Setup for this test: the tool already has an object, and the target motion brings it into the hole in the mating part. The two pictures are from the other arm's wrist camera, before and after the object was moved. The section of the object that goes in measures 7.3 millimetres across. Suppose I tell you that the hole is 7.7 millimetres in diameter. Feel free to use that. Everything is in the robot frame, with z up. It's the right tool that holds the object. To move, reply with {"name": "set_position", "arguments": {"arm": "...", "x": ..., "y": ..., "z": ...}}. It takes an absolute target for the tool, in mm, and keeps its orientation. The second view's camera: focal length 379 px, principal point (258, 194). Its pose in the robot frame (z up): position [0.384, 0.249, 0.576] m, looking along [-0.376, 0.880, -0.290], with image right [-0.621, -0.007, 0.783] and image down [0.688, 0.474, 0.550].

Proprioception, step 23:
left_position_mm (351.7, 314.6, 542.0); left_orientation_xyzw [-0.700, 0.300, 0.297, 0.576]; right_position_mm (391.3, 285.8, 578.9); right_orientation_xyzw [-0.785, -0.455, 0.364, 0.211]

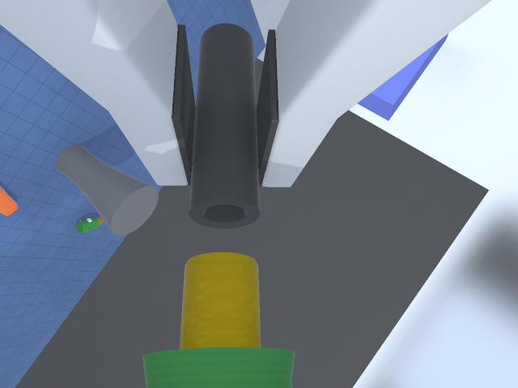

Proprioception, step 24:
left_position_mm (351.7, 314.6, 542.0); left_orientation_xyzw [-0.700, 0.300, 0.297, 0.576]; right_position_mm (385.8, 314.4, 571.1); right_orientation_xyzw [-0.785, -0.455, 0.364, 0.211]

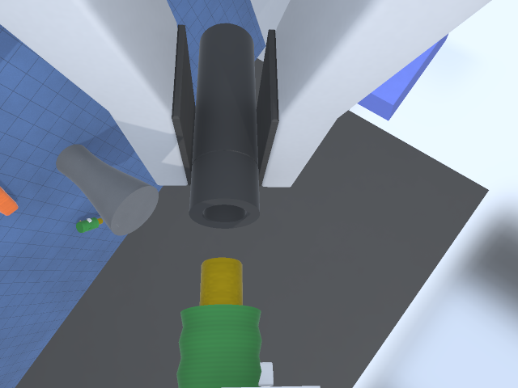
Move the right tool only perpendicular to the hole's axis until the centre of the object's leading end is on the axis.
{"name": "set_position", "arguments": {"arm": "right", "x": 385.4, "y": 311.1, "z": 571.6}}
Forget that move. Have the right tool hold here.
{"name": "set_position", "arguments": {"arm": "right", "x": 385.8, "y": 314.4, "z": 571.1}}
